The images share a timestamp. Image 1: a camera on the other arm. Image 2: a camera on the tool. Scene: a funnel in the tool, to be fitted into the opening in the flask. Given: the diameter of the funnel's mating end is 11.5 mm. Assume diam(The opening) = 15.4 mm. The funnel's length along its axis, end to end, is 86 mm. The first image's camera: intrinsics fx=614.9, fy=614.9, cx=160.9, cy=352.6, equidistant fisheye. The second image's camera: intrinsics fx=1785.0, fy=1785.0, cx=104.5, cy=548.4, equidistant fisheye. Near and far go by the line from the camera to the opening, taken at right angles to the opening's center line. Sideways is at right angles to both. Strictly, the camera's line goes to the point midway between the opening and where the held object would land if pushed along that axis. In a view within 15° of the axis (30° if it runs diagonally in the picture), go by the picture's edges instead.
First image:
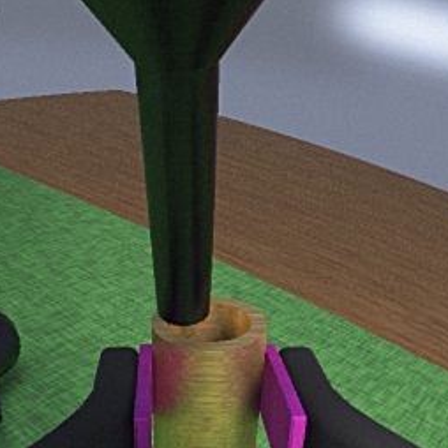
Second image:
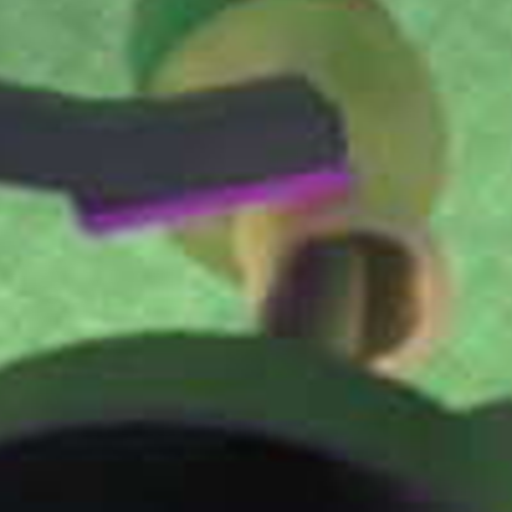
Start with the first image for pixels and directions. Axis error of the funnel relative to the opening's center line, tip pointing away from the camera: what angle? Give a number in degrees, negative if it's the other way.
13
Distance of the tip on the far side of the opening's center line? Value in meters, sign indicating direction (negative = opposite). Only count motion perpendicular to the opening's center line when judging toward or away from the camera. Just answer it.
-0.0041
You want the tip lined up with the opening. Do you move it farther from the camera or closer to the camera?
farther
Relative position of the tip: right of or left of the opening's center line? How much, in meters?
left, 0.0046 m
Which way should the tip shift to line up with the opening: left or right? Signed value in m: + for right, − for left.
0.0046
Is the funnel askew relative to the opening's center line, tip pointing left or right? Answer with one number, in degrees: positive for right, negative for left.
1
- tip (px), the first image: [183, 308]
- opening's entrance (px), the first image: [209, 321]
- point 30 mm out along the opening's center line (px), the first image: [213, 157]
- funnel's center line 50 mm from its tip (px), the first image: [175, 13]
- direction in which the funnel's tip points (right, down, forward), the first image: [0.04, 0.73, 0.69]
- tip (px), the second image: [319, 278]
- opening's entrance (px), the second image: [355, 299]
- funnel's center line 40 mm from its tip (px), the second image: [274, 461]
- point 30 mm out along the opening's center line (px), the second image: [405, 428]
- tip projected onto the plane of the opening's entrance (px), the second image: [313, 262]
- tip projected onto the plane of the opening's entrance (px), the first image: [183, 331]
